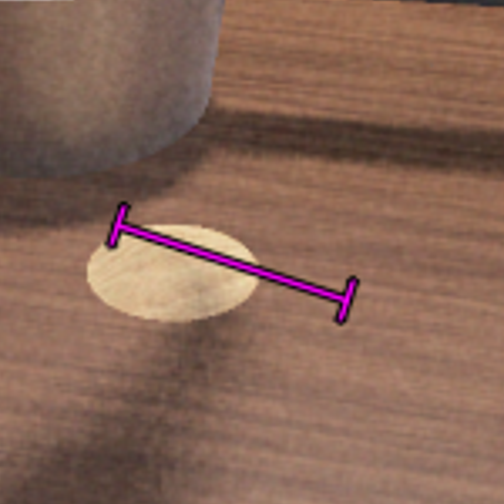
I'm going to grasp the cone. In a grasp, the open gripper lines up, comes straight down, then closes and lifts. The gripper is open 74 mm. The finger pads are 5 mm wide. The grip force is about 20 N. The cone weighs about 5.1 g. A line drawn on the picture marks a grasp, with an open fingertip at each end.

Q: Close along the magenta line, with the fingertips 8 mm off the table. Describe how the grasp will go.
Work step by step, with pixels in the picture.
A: Open fingertips: (117, 225) and (346, 300)
Way in: clear.
The fingers overlap it by 5 mm from their tips.
They meet a corner or a slope.
That's too steep for friction to hold.
Answer: It slips out of the fingers as they lift.
